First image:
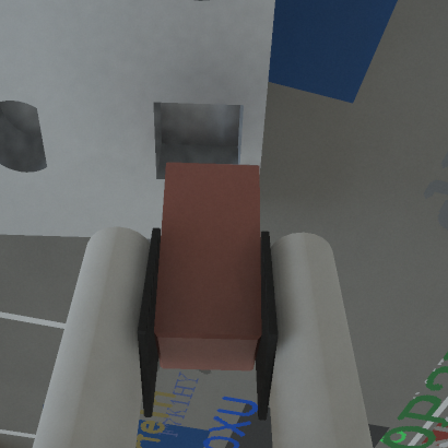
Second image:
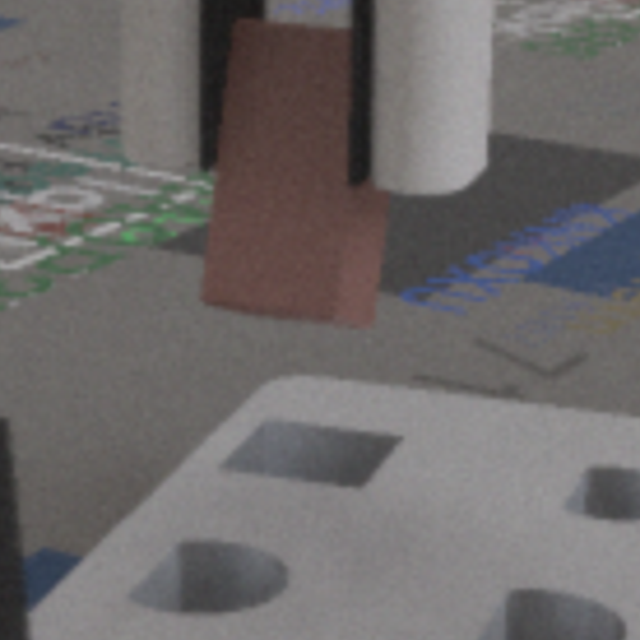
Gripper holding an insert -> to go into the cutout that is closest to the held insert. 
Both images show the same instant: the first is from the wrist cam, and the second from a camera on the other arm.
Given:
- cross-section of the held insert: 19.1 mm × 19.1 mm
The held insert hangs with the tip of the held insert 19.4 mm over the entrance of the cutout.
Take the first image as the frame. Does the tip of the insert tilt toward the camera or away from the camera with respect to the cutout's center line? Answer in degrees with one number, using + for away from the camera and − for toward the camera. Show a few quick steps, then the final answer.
Tip at (212, 188)
30 mm back along its center line: (208, 314)
If it were straight, that would be at (209, 280)
The difference has a component of 42.7 px away from the camera
At about 3.82 px/mm, that's 42.7 / 3.82 = 11.2 mm
Its back end leans asin(11.2 / 30) = 22° that way, so its tip points toward the camera
So: -22

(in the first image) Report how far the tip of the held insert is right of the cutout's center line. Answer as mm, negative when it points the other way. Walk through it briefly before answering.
Tip at (212, 188), cutout at (198, 143)
Gap along the axis ≈ 19.4 mm
Pushed straight in, it lands at (213, 143)
Its miss has a component of 15.3 px right
Scale that way ≈ 4.13 px/mm
Offset = 15.3 / 4.13 = 3.7 mm
So: 3.7

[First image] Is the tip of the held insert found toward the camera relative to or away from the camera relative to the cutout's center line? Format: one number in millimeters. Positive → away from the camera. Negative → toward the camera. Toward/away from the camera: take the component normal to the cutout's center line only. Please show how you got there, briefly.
The first image: tip at (212, 188), cutout at (198, 143)
The second image: tip at (288, 317), cutout at (312, 452)
Let g be the gap along the axis, d the offset away from the first image's camera, and s the offset to the right in the first image
s ≈ 3.7 mm
In the first image it looks 9.3 mm out along the axis: 0.49 g + 0.87 d - 0.02 s = 9.3
In the second image it looks 18.4 mm out along the axis: 0.93 g + 0.35 d + 0.12 s = 18.4
Solving: g = 19.4 mm, d = -0.1 mm
So: -0.1
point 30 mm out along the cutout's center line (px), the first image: (193, 217)
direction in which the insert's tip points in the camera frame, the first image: [0.02, -0.89, 0.45]
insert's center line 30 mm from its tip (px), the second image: (315, 98)
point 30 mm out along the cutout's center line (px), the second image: (314, 245)
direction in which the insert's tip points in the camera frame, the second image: [-0.13, 0.99, 0.07]
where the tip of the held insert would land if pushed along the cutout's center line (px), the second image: (287, 449)
